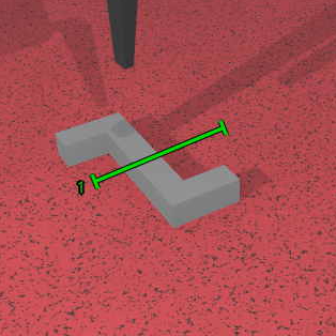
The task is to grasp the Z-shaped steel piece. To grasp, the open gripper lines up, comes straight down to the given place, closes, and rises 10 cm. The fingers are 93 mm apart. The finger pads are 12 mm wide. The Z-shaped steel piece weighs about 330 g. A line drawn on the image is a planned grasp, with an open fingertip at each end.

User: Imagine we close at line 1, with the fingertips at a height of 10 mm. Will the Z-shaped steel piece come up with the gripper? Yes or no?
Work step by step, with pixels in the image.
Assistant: Open fingertips: (94, 181) and (223, 127)
Way in: clear.
The fingers overlap it by 6 mm from their tips.
Width at the pads: 16 mm
Once gripped, the pads press on it head-on.
Weight: about 330 g
Center of mass: (144, 165), 2 mm horizontally from the middle of where it's gripped
The pads can hold that.
Answer: Yes
